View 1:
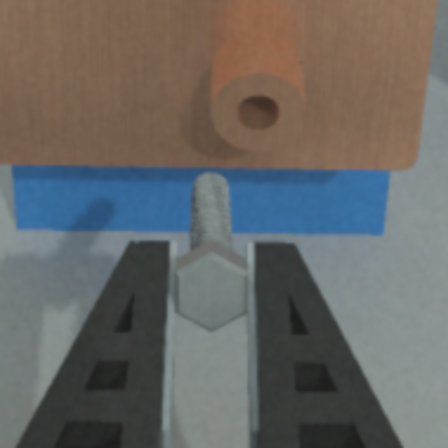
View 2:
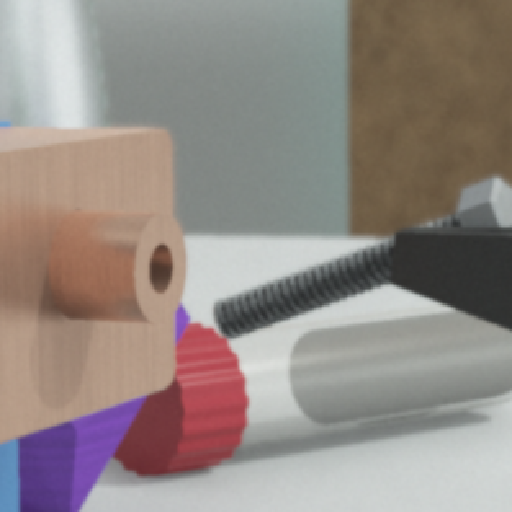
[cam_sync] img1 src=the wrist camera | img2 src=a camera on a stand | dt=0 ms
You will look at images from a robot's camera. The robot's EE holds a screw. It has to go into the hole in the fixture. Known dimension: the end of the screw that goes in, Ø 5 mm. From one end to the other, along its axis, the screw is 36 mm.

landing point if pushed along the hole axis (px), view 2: [135, 314]
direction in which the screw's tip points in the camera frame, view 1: [-0.01, -0.16, 0.99]
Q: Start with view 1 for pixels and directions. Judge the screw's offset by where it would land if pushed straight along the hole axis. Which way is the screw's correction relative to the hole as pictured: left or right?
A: Right
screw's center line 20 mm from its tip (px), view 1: [210, 242]
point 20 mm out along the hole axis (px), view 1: [262, 205]
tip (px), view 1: [210, 189]
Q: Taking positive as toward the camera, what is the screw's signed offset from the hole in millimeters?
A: -4.4 mm
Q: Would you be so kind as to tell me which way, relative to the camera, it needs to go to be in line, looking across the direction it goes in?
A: Toward the camera
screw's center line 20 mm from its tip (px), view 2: [381, 263]
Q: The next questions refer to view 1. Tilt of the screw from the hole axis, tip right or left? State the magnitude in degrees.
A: 1° left
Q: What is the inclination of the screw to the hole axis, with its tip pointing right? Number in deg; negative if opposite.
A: -1
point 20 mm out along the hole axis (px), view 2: [320, 276]
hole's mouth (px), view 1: [258, 112]
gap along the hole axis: 11.2 mm
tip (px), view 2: [223, 320]
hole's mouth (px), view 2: [161, 268]
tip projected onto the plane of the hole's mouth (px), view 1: [210, 138]
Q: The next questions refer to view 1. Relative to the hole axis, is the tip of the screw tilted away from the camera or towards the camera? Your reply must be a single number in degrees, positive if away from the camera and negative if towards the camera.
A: +21
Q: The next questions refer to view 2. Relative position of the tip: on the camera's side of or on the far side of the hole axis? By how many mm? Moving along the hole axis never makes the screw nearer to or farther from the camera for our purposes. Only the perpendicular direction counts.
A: 5.8 mm to the camera's side
